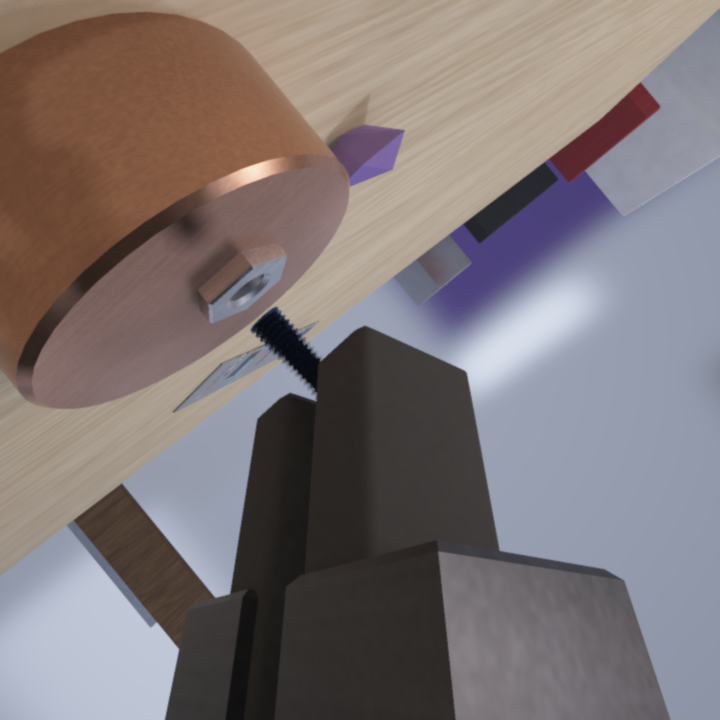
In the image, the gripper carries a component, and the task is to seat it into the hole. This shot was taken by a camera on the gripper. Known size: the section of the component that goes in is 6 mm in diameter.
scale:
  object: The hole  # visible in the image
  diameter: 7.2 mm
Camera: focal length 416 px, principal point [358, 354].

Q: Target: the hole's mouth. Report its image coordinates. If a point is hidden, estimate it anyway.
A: [249, 291]
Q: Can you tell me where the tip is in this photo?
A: [263, 318]
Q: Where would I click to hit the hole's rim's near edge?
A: [245, 285]
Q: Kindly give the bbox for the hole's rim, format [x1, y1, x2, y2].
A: [231, 276, 267, 305]
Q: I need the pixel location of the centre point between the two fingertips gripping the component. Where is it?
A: [352, 390]
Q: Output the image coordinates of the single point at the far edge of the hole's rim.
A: [253, 295]
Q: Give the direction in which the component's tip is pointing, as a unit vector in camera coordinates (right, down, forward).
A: [-0.68, -0.73, -0.06]
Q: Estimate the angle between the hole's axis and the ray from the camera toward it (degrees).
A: 74°
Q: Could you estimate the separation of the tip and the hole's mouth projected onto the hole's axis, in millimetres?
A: 5.6 mm
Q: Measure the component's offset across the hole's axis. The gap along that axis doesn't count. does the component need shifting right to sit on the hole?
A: yes
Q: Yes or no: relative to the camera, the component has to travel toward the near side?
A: No
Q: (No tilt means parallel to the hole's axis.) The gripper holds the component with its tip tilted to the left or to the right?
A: The tip is tilted to the left.
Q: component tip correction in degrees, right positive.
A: 4
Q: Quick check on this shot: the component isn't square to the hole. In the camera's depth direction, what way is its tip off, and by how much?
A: Toward the camera, 3°
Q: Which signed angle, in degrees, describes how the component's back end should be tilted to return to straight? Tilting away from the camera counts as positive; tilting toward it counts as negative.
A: -3°
